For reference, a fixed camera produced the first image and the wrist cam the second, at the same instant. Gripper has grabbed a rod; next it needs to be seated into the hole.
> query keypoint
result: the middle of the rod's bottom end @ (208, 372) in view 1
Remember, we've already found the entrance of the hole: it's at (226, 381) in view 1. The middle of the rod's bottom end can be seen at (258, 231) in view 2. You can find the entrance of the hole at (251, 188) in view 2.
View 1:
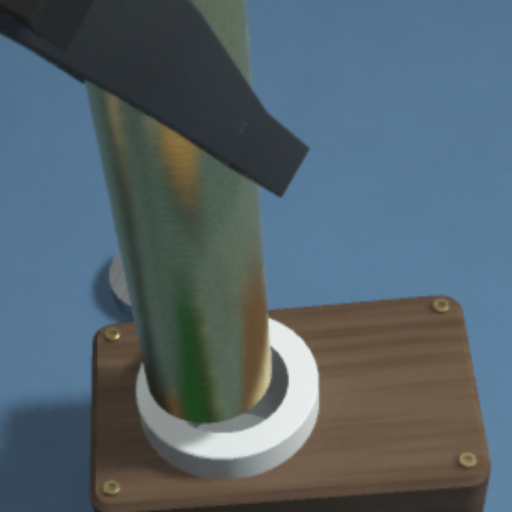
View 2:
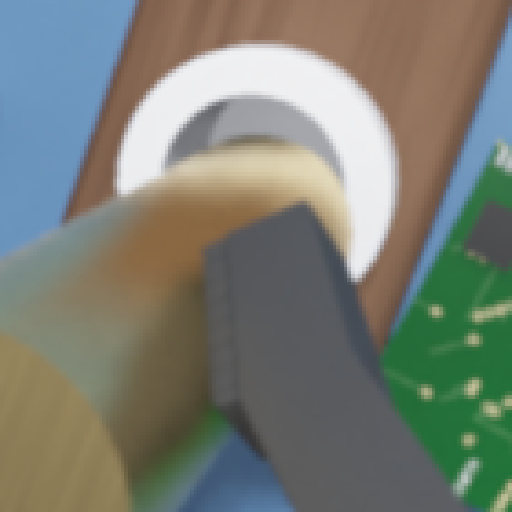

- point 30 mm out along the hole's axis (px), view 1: (215, 296)
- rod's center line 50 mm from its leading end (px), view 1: (186, 211)
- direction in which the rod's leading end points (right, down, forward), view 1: [0.11, 0.52, 0.85]
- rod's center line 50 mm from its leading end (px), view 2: (169, 309)
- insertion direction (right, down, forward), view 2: [0.29, -0.01, 0.96]
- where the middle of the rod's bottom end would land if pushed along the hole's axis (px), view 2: (271, 219)
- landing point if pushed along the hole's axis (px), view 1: (212, 398)
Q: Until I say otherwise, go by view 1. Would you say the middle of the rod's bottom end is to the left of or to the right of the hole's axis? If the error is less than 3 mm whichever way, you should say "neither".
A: left
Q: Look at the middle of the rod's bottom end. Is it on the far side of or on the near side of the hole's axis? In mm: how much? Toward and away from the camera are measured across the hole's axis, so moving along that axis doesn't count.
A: near side, 4.2 mm
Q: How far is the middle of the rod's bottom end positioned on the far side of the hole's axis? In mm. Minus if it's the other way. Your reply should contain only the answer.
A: -4.2
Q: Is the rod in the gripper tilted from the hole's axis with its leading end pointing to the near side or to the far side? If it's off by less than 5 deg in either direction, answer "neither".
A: neither
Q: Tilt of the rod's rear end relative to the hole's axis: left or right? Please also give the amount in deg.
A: 0.0 deg
